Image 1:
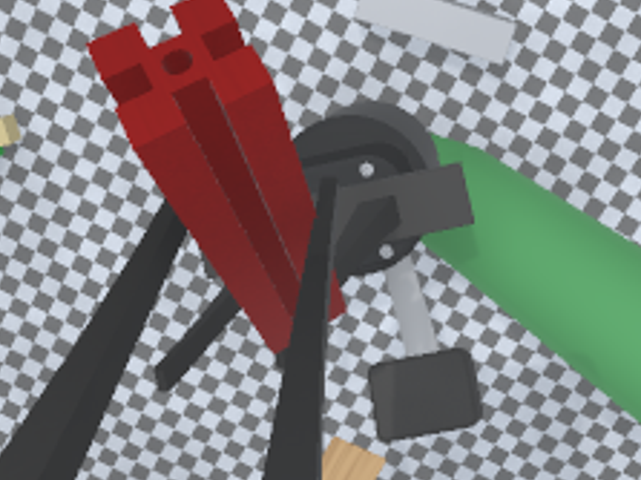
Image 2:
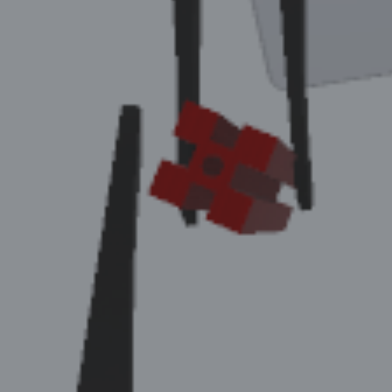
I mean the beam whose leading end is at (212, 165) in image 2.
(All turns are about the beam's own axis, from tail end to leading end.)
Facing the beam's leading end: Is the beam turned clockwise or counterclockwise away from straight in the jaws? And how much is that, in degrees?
Clockwise, 30 deg

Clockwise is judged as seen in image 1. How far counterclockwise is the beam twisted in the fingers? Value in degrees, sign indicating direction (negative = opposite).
30

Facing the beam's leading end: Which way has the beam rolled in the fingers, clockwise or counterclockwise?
Clockwise

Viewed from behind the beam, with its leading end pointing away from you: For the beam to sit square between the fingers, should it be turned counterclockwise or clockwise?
Clockwise
